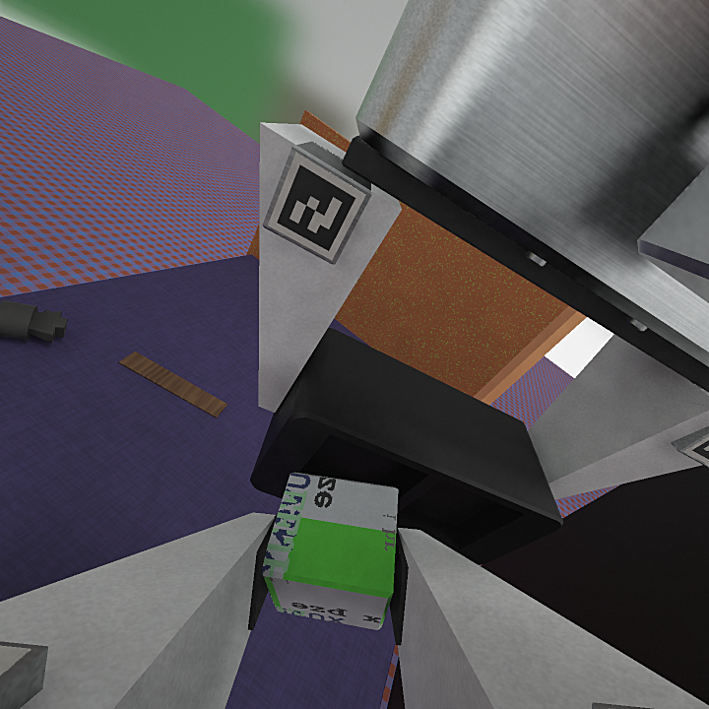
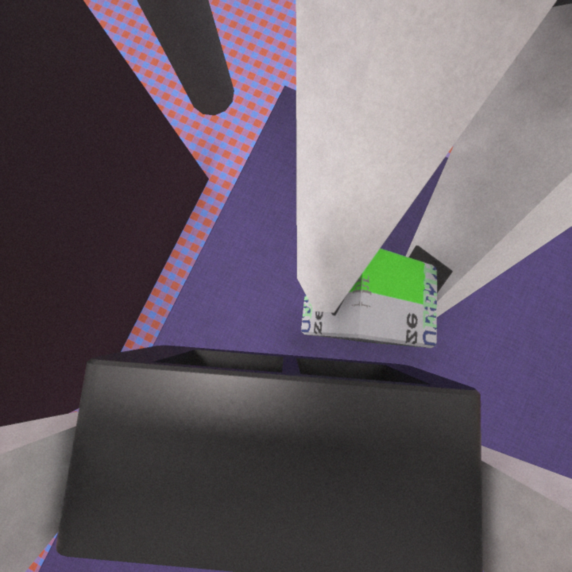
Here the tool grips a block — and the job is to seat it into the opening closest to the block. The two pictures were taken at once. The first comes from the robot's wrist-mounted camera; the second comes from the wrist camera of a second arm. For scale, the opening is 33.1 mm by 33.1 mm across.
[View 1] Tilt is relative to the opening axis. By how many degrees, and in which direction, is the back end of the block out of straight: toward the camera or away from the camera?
2.3°, away from the camera

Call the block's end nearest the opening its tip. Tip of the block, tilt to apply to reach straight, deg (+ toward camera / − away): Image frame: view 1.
-2.3°
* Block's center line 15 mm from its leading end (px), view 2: x=366, y=293
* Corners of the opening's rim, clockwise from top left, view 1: x=329, y=434, x=429, y=474, x=373, y=519, x=286, y=488

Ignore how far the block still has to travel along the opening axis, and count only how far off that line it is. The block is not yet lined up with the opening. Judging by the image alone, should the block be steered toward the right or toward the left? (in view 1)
Toward the right

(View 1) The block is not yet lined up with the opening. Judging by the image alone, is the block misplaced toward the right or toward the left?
Toward the left
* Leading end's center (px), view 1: x=343, y=504
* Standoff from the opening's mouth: 8.9 mm

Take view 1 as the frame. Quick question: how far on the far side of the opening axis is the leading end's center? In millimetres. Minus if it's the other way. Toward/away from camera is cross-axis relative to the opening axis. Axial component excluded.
-2.1

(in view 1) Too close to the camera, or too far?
Too close.
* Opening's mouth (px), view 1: x=354, y=481

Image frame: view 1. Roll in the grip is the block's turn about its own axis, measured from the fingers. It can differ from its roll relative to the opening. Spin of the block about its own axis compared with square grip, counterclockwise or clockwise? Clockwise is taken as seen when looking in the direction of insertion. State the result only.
Counterclockwise
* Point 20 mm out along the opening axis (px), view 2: x=354, y=304
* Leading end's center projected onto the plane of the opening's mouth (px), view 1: x=346, y=477

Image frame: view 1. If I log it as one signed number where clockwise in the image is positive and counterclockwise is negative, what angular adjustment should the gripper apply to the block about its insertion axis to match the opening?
26.2°

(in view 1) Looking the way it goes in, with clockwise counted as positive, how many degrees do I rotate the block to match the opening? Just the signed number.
+26.2
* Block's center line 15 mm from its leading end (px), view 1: x=333, y=560
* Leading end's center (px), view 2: x=363, y=340
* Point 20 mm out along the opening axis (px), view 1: x=347, y=548

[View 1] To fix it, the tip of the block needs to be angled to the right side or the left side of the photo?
It needs to be angled to the left side.

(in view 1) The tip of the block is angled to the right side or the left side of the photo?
It is angled to the right side.
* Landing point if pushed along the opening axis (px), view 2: x=362, y=370
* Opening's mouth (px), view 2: x=351, y=368
